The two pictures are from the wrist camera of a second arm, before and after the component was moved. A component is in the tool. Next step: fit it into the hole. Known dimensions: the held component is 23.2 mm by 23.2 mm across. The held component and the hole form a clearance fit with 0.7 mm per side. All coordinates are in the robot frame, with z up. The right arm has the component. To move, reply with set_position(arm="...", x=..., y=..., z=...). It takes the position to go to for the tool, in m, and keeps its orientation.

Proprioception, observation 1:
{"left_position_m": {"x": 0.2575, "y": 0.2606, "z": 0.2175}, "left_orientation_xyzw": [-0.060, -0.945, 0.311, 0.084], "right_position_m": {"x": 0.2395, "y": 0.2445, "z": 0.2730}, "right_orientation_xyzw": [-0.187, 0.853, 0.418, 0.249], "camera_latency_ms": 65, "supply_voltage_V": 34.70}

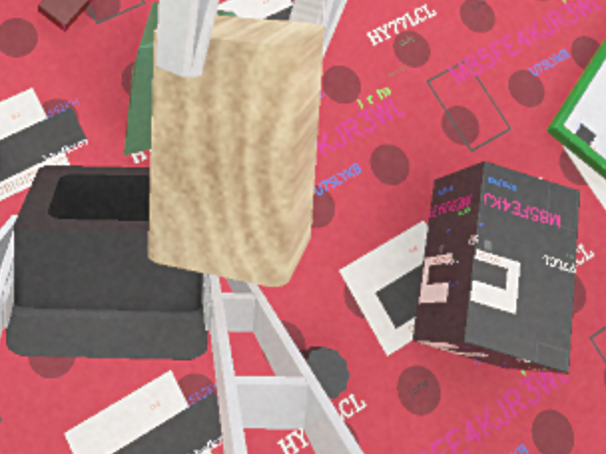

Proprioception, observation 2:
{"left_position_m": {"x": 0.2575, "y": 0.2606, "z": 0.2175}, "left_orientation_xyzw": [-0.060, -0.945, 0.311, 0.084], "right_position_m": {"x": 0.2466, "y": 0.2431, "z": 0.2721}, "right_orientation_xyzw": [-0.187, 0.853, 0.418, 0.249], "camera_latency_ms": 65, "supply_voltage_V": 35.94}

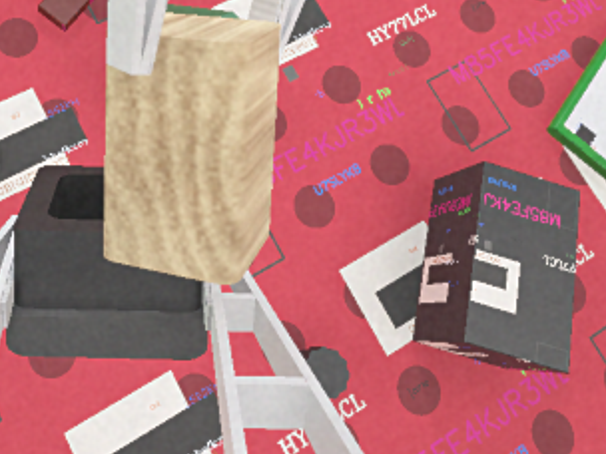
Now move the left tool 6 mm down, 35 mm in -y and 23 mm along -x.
set_position(arm="left", x=0.2345, y=0.2256, z=0.2115)
